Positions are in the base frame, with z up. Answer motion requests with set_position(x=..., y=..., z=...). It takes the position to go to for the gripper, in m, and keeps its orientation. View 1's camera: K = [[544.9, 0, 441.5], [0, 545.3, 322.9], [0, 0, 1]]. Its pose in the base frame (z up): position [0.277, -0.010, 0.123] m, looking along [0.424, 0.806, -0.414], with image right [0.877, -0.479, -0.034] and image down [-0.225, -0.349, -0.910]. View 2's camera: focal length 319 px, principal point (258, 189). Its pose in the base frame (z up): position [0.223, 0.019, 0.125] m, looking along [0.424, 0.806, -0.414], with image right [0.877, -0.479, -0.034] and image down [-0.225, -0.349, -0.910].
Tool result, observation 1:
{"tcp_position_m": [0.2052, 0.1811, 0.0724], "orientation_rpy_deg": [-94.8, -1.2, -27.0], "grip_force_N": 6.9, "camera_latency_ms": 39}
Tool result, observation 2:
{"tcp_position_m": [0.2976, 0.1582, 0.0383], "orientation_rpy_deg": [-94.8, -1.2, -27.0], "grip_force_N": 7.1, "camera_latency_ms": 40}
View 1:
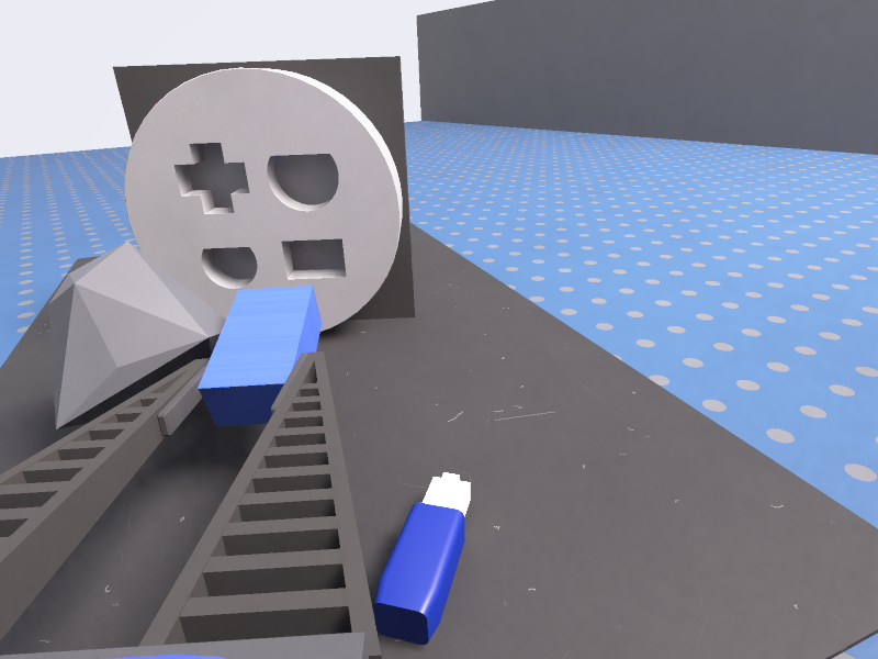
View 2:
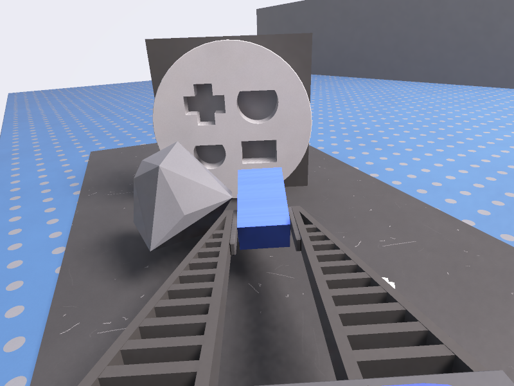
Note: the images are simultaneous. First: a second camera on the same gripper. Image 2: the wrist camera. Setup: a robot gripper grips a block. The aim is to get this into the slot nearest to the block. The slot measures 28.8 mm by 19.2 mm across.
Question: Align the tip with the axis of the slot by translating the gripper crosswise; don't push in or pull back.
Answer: set_position(x=0.2986, y=0.1577, z=0.0374)
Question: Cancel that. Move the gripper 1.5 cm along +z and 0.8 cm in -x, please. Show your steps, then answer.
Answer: Now at [0.2976, 0.1582, 0.0383]
Move by [-0.0080, 0.0000, 0.0150]
x: 0.2976 - 0.0080 = 0.2896
y: 0.1582 + 0.0000 = 0.1582
z: 0.0383 + 0.0150 = 0.0533
Answer: set_position(x=0.2896, y=0.1582, z=0.0533)
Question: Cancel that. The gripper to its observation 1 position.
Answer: set_position(x=0.2052, y=0.1811, z=0.0724)
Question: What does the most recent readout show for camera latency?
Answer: 40 ms
